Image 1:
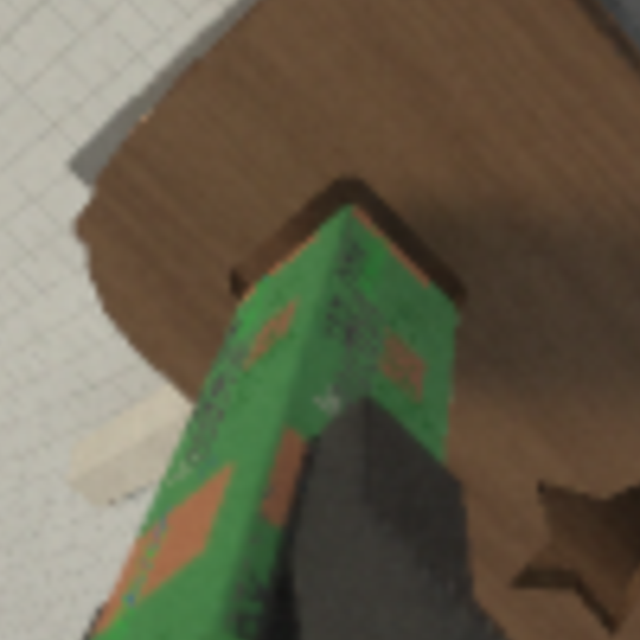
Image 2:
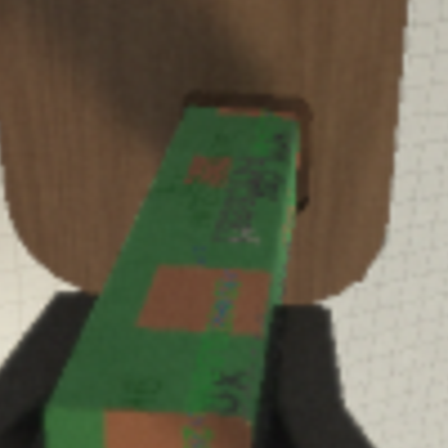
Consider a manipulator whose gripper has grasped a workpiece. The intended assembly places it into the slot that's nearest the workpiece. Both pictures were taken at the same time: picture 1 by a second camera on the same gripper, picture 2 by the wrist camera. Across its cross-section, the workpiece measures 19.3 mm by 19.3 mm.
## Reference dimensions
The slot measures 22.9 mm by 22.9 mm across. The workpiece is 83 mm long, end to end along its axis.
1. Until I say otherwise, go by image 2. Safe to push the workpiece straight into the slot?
Yes. It's lined up and straight, so slide it straight in.
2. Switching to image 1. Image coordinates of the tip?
[350, 307]
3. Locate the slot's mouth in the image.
[348, 289]
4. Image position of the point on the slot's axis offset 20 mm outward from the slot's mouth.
[329, 357]
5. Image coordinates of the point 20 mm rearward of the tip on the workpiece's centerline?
[331, 379]
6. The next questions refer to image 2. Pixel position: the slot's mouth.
[246, 154]
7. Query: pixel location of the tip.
[241, 161]
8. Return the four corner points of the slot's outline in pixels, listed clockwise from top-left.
[181, 89], [313, 97], [307, 216], [182, 208]
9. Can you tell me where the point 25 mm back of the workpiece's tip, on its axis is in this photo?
[223, 225]
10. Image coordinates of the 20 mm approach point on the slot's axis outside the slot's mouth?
[233, 202]
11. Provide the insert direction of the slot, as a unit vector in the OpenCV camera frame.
[0.00, -0.44, 0.90]
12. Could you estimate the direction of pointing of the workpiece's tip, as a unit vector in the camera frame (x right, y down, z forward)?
[0.00, -0.44, 0.90]
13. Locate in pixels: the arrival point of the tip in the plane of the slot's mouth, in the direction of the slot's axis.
[244, 151]
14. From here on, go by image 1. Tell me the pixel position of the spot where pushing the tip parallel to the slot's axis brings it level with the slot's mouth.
[354, 291]
